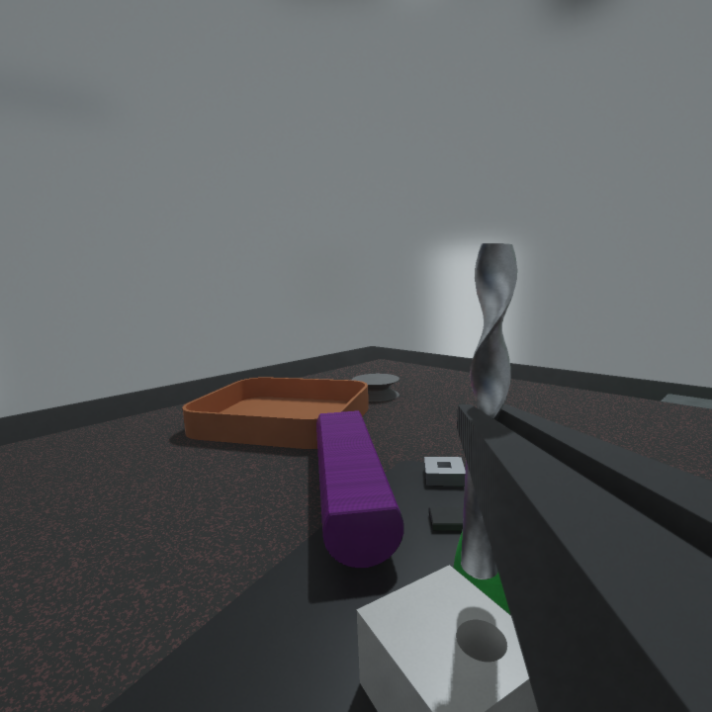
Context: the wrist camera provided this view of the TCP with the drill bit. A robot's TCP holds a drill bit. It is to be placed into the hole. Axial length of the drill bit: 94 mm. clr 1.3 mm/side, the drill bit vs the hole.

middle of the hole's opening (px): [481, 639]
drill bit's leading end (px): [479, 569]
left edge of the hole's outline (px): [456, 634]
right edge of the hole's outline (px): [507, 645]
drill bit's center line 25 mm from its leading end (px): [483, 492]
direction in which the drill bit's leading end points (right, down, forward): [0.00, 0.98, 0.18]
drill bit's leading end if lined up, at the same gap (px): [481, 605]
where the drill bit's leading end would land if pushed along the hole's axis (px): [478, 600]

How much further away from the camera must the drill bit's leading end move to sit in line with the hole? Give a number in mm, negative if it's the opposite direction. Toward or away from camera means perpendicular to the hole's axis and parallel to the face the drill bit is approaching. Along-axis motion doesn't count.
-14.2

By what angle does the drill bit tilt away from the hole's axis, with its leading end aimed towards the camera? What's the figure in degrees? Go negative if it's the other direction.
1

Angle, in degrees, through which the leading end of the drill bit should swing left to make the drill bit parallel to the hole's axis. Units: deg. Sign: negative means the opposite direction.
-2

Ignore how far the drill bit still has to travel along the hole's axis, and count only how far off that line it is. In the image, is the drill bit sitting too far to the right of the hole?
No
